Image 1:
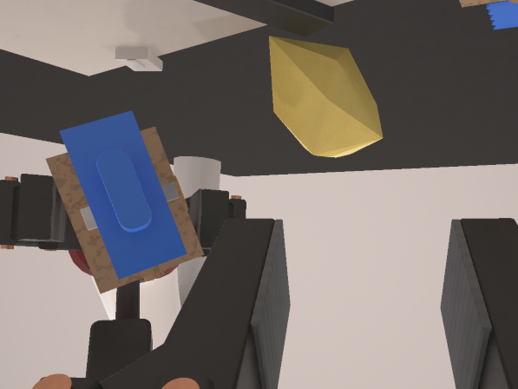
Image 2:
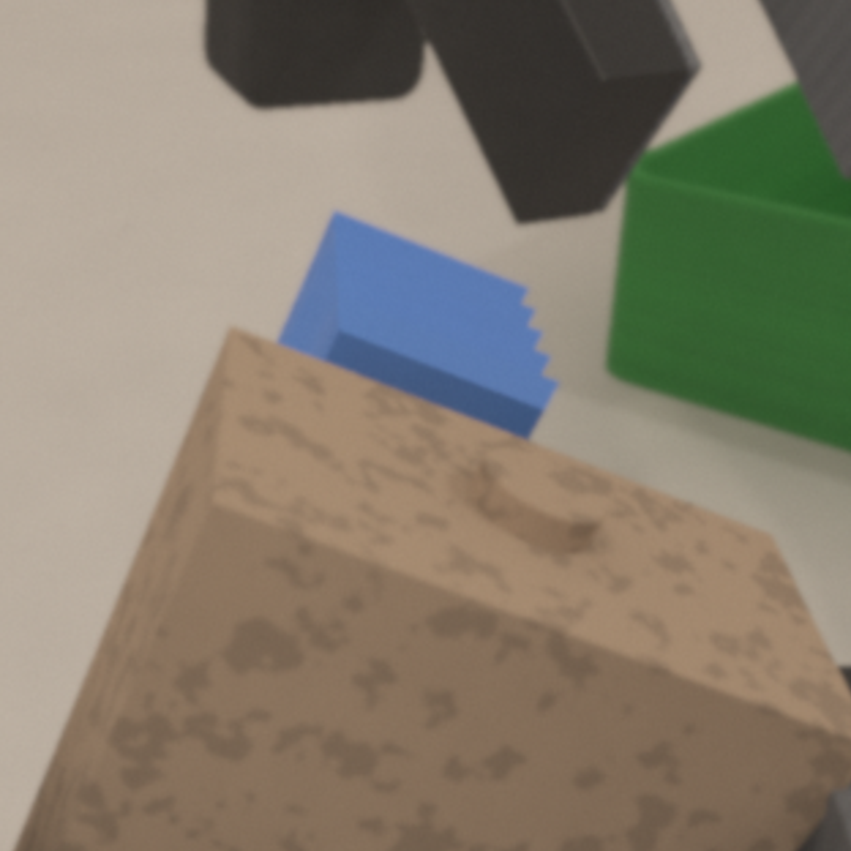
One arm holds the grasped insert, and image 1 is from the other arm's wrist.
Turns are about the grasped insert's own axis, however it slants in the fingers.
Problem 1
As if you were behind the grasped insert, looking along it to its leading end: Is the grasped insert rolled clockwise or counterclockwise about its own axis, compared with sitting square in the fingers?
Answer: Clockwise
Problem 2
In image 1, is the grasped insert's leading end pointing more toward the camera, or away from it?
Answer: Toward
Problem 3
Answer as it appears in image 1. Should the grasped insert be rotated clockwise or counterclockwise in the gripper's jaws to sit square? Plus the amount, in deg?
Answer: Clockwise, 23.6°
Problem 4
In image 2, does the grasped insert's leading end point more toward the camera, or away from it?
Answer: Away
